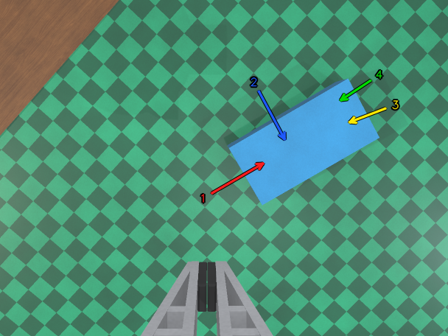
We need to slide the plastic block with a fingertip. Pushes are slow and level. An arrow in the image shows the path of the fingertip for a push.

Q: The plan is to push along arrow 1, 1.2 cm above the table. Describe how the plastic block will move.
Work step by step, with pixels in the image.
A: The push goes from (211, 193) to (262, 163).
In the image, it goes mostly right.
The center of mass is at (300, 141).
The push's line passes through the center of mass.
Pushing right, through the center of mass, slides it with almost no turn.
Answer: It slides along with almost no turn.
